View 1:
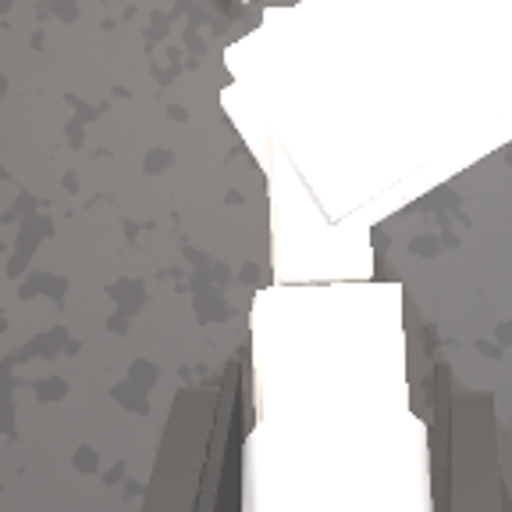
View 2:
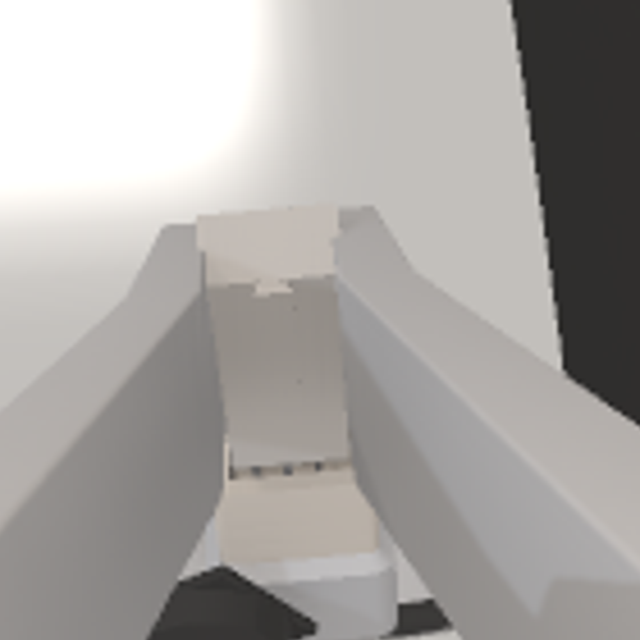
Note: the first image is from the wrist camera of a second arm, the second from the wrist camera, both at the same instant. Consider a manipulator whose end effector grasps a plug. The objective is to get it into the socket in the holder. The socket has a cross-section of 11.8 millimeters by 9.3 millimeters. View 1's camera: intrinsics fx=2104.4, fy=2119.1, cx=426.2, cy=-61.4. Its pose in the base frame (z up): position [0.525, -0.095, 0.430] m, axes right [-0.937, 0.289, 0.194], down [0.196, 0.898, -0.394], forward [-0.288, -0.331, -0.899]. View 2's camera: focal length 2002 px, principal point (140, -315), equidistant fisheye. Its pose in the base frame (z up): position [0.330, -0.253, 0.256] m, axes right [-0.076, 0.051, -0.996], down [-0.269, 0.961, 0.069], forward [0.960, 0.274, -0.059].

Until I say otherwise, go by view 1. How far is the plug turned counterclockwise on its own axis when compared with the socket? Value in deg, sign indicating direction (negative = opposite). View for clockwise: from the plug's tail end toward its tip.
0
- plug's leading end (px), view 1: (322, 290)
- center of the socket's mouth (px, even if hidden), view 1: (322, 299)
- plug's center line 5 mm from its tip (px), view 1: (319, 237)
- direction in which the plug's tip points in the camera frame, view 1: [0.07, 0.95, -0.31]
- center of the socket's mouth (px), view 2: (289, 437)
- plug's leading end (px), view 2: (288, 432)
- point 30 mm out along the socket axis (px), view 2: (265, 216)
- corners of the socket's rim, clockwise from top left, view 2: (226, 407), (347, 396), (354, 468), (229, 479)
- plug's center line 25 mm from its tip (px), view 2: (269, 250)
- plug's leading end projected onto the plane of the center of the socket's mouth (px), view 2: (289, 437)
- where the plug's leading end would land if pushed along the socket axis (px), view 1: (322, 299)
